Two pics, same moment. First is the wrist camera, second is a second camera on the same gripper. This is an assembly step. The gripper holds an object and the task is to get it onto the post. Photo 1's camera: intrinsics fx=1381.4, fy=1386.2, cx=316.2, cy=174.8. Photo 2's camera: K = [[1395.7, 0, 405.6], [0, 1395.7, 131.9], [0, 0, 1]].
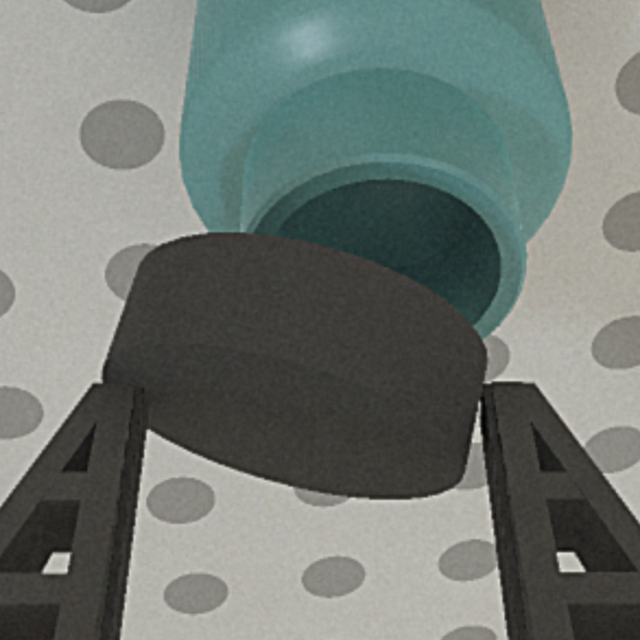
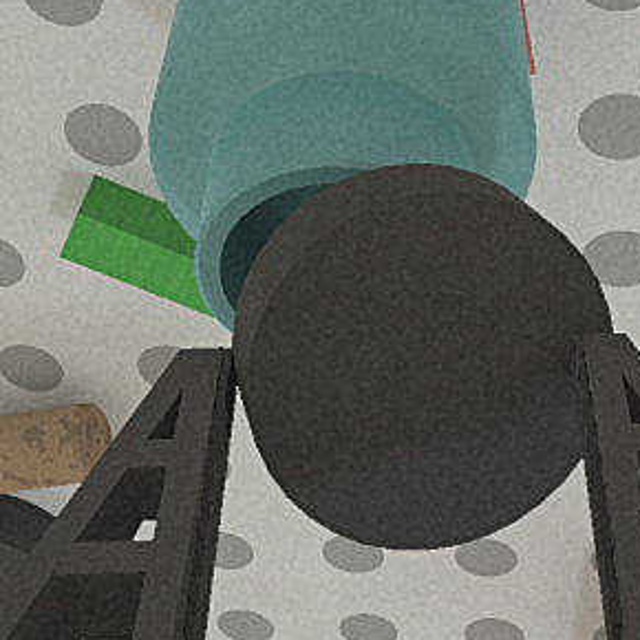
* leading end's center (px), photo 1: [310, 322]
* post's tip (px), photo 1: [382, 274]
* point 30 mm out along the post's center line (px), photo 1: [396, 504]
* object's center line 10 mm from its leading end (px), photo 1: [284, 417]
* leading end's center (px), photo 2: [408, 333]
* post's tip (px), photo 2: [336, 274]
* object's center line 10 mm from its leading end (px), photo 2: [433, 370]
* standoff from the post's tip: 8 mm
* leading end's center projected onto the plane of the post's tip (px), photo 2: [407, 278]
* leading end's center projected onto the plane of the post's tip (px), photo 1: [310, 267]

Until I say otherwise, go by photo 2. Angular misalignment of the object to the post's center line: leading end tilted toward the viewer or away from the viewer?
away

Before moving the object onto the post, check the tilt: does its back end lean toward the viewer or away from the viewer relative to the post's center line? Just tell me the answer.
toward

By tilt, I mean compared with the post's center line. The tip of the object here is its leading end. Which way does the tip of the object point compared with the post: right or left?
Left

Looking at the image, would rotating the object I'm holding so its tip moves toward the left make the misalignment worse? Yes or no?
Yes

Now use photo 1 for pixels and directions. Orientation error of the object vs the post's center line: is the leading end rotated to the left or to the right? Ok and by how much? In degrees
right, 15°
